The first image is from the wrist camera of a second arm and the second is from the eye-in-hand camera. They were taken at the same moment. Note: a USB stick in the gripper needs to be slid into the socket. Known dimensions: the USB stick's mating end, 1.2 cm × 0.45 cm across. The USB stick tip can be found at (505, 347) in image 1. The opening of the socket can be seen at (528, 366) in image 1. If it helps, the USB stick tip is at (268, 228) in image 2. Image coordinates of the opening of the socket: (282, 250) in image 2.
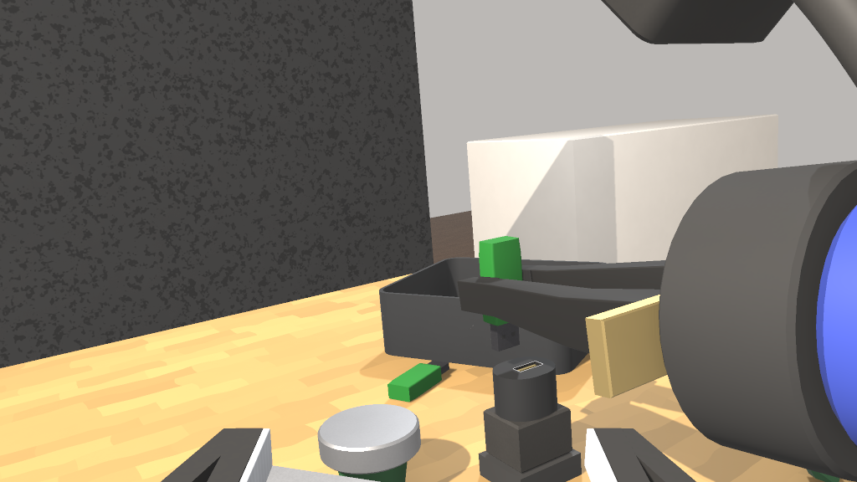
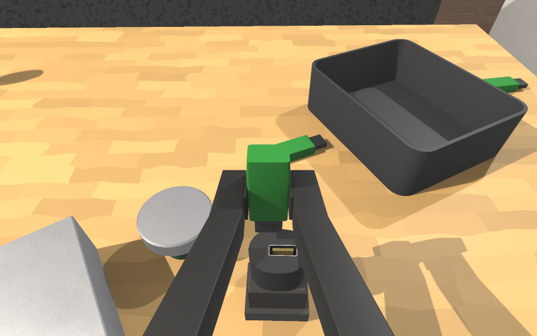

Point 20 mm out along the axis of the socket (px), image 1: (525, 321)
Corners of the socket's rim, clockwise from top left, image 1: (513, 368), (535, 361), (543, 364), (520, 371)
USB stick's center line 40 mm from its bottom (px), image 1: (499, 254)
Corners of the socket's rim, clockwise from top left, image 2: (269, 245), (296, 245), (296, 255), (269, 255)
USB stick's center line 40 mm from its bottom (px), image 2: (268, 166)
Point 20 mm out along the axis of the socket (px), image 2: (284, 225)
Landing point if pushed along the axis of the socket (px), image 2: (268, 239)
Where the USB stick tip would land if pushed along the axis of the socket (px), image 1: (507, 366)
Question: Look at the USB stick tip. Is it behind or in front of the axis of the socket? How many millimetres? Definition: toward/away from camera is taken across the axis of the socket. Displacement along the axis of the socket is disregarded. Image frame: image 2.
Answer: Behind, 5.7 mm
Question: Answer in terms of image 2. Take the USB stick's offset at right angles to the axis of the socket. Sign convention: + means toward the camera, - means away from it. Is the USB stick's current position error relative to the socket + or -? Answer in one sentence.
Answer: The error is -.
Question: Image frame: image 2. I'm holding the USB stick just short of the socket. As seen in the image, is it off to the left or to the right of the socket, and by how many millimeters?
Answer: To the left, 6.8 mm
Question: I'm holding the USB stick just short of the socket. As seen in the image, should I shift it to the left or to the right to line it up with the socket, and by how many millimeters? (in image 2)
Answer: To the right, 6.8 mm
